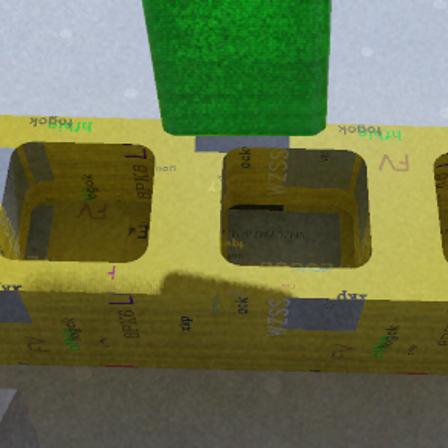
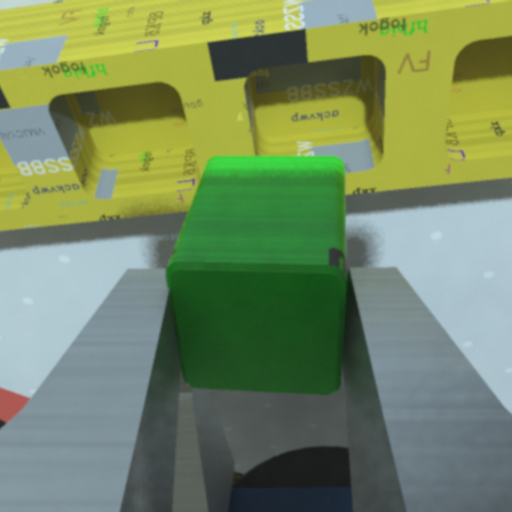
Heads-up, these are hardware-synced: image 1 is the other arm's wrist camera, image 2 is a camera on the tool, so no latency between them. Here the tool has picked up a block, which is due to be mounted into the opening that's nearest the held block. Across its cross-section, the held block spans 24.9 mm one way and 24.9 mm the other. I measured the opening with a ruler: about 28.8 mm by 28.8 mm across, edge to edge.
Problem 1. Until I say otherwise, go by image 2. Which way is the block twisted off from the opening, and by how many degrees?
Clockwise, 4.2°
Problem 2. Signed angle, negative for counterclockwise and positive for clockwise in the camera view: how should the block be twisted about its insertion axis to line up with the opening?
-4.2°
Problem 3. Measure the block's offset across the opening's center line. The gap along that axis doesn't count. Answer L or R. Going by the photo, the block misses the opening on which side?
L
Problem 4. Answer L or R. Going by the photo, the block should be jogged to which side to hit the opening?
R
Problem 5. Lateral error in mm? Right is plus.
-9.5 mm
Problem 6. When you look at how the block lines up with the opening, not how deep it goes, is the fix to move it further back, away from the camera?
No
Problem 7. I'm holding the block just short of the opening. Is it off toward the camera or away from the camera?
It's off away from the camera.
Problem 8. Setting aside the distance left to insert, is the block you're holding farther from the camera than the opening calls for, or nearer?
Farther
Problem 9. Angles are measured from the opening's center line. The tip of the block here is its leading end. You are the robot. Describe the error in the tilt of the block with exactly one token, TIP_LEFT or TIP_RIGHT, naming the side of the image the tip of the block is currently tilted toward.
TIP_RIGHT
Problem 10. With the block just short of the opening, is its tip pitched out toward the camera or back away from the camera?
Back away from the camera
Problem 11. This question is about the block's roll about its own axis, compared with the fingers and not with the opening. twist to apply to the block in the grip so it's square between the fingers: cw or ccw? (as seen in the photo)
cw
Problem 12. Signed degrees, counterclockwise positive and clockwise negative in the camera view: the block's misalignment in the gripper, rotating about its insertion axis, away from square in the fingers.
2.1°
